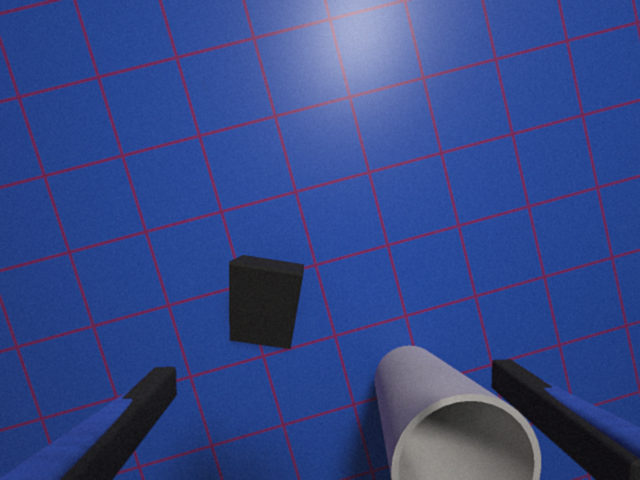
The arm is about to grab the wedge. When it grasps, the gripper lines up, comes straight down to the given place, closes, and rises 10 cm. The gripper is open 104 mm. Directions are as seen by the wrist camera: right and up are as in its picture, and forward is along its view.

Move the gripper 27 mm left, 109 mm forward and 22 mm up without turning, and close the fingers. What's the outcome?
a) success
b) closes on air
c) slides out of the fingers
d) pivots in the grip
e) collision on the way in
a

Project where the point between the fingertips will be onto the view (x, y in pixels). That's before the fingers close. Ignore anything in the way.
[289, 274]

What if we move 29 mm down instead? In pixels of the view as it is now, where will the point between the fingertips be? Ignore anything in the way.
[337, 465]

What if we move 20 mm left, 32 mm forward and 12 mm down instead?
[287, 370]
